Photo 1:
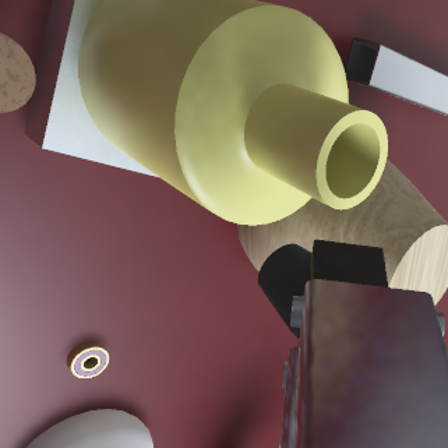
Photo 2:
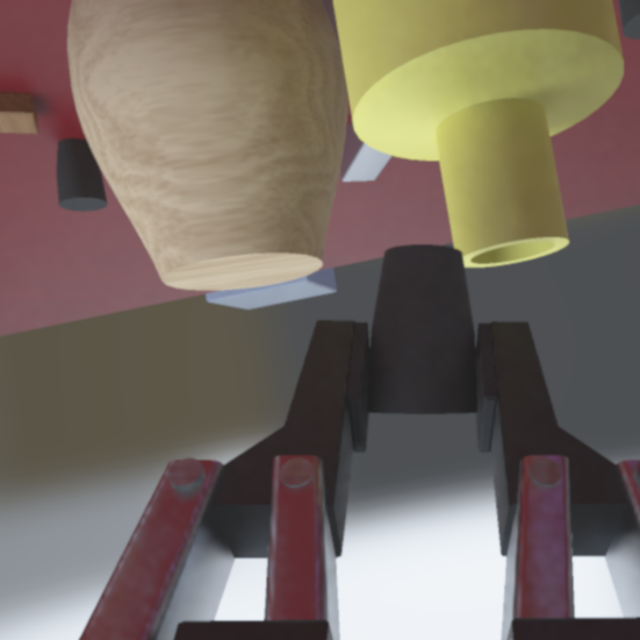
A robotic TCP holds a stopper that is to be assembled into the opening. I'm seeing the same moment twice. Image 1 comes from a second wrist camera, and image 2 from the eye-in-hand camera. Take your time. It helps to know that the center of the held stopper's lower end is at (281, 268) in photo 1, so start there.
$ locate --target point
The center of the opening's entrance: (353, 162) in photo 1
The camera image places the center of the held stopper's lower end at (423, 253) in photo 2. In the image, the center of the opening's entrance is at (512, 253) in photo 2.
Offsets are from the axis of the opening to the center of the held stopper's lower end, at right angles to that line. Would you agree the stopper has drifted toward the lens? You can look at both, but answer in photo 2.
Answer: Yes

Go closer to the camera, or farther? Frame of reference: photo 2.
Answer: Farther.

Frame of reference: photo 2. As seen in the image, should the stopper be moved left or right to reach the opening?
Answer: Right

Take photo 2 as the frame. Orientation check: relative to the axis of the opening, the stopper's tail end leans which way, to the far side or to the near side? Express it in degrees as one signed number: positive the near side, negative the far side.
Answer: 1

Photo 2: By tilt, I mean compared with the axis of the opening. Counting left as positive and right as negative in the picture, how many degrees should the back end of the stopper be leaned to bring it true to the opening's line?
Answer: -10°

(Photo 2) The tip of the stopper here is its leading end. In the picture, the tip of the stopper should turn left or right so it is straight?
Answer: left

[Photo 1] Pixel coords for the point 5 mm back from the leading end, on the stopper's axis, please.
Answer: (294, 279)

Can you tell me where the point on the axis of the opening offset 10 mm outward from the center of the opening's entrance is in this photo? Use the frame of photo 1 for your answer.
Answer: (381, 174)

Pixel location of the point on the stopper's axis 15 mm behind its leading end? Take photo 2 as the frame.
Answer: (423, 333)

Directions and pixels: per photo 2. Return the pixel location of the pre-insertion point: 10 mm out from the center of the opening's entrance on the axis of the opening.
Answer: (520, 296)

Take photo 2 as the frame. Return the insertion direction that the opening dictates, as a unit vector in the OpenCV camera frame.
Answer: [-0.17, -0.98, 0.05]

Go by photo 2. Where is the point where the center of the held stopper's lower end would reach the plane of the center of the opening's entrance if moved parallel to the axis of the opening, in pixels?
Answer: (421, 241)

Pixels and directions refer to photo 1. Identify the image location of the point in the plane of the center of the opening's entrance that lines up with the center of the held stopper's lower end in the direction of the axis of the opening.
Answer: (276, 264)

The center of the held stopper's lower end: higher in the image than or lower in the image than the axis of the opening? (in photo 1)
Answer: Lower
